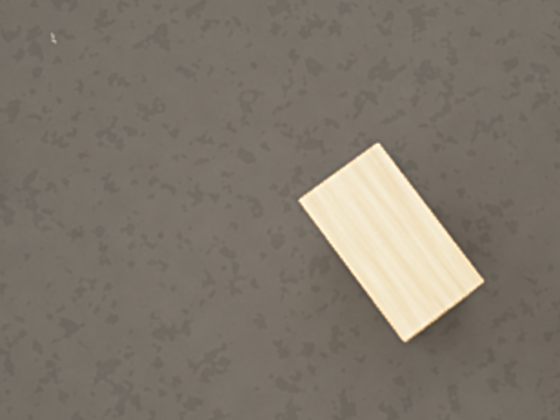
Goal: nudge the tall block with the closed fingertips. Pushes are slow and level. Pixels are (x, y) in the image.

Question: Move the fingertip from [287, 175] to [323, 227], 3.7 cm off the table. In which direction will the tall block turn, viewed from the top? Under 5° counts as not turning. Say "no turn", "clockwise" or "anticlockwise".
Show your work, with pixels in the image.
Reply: In the image, it goes mostly down.
The center of mass is at [394, 255].
The push's line passes left of the center of mass.
Pushing down, left of the center of mass, turns it counterclockwise.
Answer: anticlockwise
